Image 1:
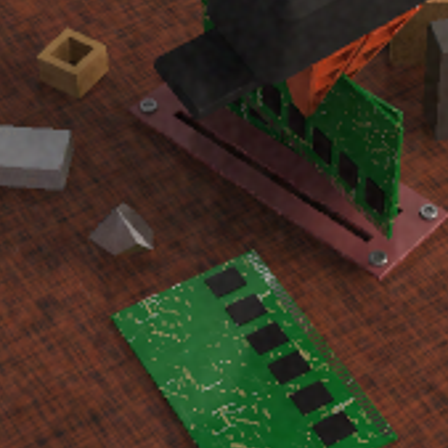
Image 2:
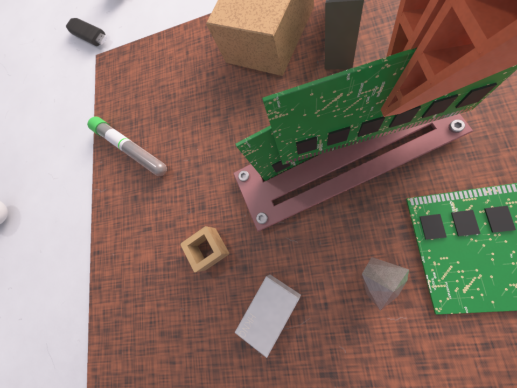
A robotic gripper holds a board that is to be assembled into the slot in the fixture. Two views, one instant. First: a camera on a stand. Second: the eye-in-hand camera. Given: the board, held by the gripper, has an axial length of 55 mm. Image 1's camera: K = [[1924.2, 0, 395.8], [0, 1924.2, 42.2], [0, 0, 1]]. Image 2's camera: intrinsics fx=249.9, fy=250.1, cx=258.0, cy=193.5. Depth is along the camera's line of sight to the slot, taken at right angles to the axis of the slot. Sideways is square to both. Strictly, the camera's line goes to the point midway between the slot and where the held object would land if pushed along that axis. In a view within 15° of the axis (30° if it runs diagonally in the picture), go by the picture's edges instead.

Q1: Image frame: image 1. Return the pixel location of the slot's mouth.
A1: (270, 173)
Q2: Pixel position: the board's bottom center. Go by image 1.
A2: (306, 158)
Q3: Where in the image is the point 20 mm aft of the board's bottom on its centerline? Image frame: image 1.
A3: (308, 119)
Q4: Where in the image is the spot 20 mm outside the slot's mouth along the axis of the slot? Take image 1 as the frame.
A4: (269, 134)
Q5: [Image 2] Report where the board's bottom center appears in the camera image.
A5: (371, 137)
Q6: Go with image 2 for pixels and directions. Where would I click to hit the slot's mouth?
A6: (349, 166)
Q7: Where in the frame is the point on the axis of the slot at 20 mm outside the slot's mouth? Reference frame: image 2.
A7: (354, 152)
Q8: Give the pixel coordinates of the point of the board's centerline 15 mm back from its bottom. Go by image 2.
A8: (380, 122)
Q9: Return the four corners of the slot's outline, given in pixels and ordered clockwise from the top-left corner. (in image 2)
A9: (272, 199), (431, 123), (435, 129), (274, 205)
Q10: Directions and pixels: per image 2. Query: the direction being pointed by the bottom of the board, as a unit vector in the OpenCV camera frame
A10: [0.20, 0.24, 0.95]
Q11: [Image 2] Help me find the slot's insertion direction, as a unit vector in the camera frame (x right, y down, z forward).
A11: [0.24, 0.21, 0.95]
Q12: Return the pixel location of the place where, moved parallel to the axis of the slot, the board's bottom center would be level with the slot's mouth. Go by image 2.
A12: (367, 147)
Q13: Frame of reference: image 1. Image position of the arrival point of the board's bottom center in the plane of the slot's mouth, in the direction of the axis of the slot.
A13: (306, 183)
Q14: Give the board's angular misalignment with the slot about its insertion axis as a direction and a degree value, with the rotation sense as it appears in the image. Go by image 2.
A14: clockwise 10 deg
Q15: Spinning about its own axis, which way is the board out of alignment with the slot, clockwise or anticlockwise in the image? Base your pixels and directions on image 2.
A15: It's out clockwise.
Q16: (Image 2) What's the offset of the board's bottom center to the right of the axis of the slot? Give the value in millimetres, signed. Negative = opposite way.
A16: +4.9
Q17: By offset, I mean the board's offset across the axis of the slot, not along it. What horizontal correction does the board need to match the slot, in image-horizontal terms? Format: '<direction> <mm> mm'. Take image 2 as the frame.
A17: left 4.9 mm
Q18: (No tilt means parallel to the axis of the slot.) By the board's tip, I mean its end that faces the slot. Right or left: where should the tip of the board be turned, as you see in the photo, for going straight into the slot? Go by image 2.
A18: right
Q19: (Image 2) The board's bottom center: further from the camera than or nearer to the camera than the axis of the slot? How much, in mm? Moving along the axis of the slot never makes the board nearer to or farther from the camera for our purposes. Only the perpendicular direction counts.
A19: further, 12.7 mm
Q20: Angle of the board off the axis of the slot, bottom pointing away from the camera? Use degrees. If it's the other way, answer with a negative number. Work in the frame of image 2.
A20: -2
